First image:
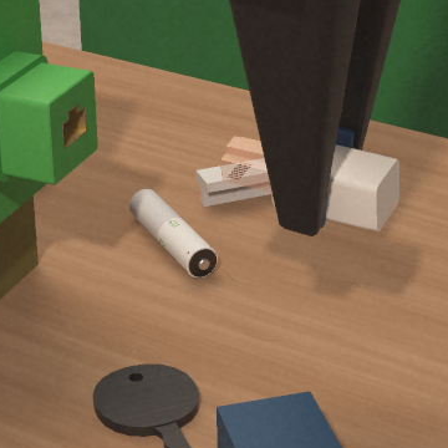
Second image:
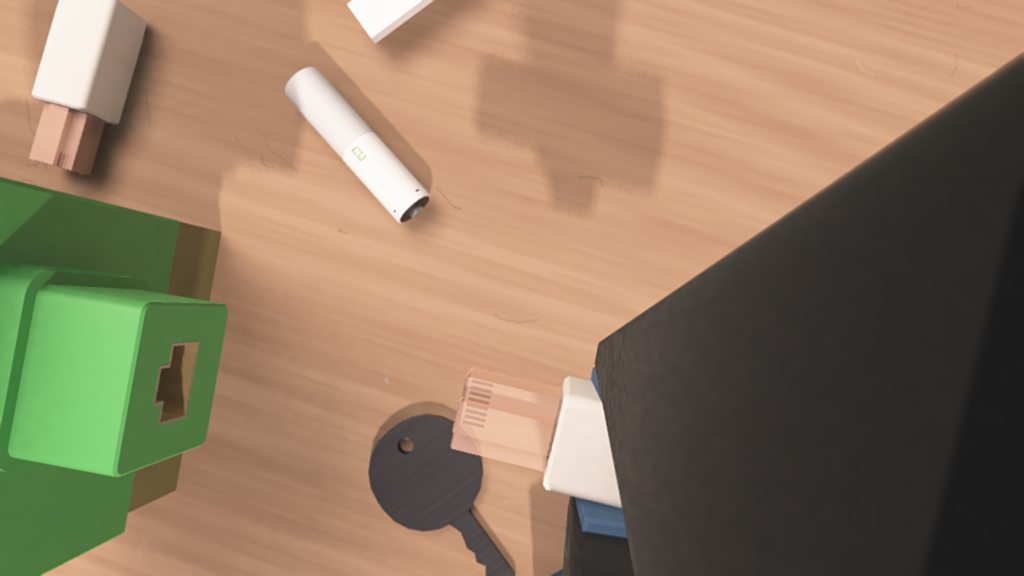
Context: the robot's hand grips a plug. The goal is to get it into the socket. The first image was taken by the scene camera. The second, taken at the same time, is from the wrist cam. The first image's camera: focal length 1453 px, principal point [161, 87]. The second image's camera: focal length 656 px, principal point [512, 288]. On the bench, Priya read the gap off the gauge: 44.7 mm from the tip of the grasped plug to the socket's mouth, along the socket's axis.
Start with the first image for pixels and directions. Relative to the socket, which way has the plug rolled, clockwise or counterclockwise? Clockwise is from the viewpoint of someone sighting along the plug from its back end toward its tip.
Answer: counterclockwise
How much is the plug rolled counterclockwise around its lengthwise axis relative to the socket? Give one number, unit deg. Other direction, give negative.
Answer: 8
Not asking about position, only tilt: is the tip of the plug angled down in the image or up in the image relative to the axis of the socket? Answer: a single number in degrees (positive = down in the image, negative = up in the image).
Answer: -2
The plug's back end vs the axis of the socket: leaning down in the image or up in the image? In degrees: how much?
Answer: 2° down
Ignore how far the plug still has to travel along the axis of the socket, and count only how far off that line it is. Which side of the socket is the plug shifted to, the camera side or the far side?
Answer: The far side, 4 mm.
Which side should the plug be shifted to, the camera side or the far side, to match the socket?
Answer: The camera side, 4 mm.
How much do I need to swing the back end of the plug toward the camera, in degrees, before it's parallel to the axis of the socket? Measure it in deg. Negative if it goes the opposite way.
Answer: -3
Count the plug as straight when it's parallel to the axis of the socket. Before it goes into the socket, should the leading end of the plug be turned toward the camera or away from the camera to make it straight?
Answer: toward
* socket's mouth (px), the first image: [74, 127]
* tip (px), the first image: [231, 158]
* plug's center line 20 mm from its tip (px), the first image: [301, 174]
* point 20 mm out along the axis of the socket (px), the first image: [140, 140]
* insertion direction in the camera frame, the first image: [-0.90, -0.15, 0.42]
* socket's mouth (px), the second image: [179, 381]
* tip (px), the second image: [461, 406]
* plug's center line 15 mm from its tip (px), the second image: [554, 429]
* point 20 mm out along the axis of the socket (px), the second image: [300, 403]
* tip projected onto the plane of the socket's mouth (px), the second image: [191, 358]
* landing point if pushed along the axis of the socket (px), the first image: [81, 130]
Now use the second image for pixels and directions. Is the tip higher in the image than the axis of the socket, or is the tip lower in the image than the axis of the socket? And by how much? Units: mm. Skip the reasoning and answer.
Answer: 4 mm higher
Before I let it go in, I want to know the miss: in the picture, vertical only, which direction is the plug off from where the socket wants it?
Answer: Up
